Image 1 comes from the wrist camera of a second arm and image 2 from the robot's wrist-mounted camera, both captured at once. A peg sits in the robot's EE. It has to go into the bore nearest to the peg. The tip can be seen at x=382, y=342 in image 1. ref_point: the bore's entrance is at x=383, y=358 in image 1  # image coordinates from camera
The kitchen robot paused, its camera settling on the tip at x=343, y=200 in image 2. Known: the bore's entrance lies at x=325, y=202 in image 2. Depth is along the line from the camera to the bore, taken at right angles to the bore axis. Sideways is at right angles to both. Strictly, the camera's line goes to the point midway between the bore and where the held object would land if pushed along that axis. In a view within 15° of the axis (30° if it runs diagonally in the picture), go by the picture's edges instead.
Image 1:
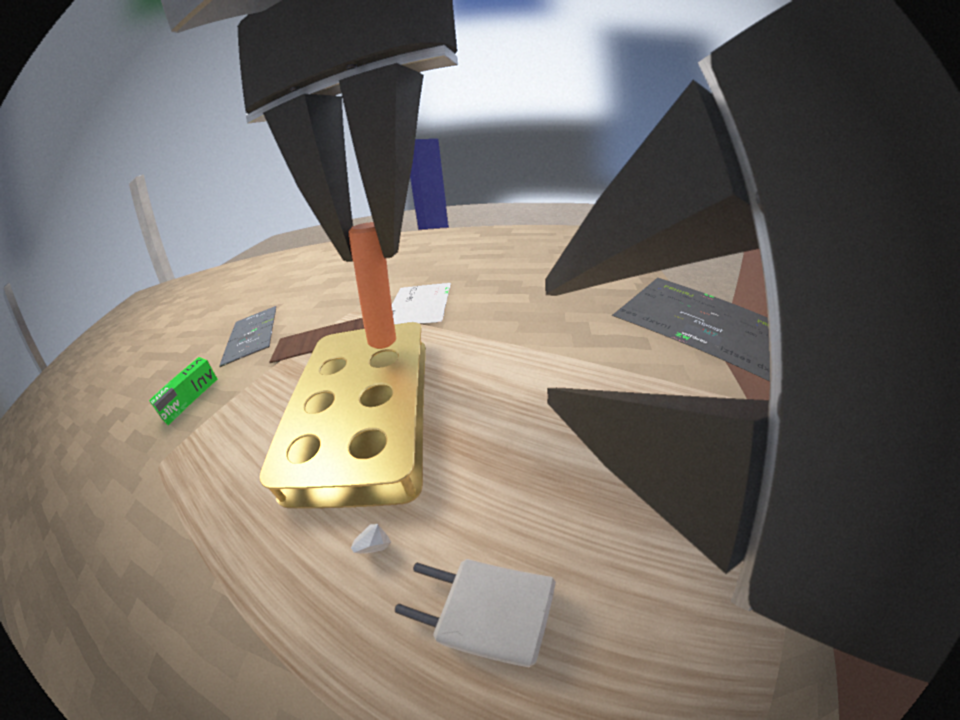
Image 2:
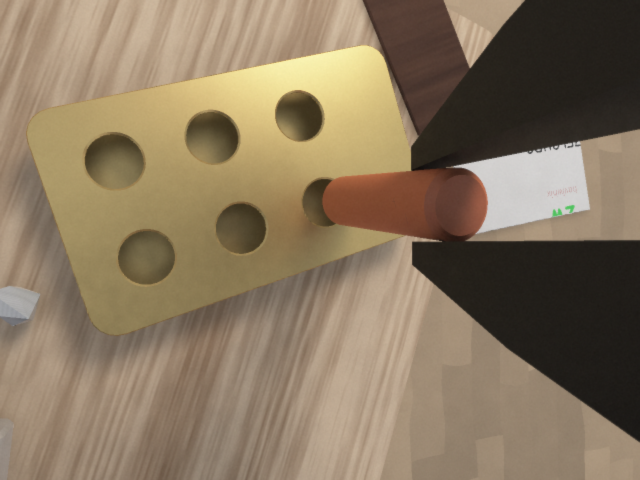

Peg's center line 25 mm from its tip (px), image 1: x=376, y=308
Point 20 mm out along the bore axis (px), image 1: x=375, y=332
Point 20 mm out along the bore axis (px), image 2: x=343, y=198
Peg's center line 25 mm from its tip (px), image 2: x=370, y=202
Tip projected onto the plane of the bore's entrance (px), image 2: x=334, y=202
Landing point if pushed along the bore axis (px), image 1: x=385, y=354

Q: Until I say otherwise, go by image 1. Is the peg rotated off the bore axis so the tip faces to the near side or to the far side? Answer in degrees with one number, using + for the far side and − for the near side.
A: 2.2

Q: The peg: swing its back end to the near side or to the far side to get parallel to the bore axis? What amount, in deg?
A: 2.2 deg to the far side

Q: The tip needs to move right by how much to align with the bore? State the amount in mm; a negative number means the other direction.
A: -2.2

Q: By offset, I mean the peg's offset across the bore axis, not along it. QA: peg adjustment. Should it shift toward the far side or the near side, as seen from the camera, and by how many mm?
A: Near side, 3.3 mm

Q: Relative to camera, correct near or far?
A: Near
